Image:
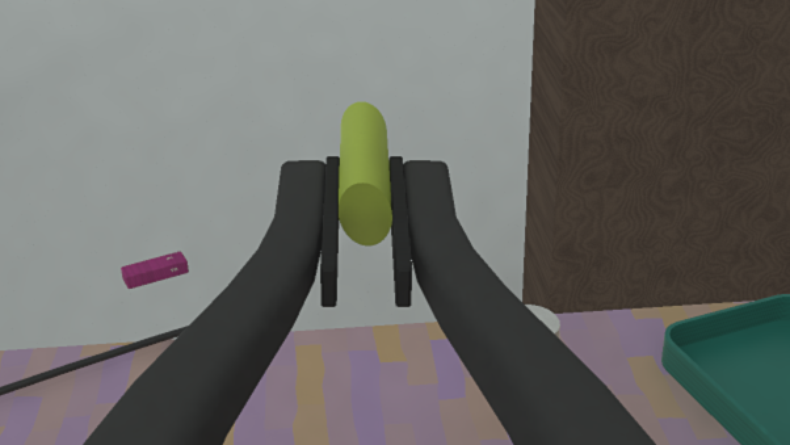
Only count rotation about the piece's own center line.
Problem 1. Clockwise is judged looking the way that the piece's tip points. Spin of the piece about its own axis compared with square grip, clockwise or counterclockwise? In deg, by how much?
counterclockwise, 10°
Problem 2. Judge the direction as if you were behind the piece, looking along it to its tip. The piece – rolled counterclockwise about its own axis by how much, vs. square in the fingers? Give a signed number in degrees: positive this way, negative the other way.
10
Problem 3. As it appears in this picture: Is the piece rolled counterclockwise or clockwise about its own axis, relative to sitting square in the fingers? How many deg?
counterclockwise, 10°
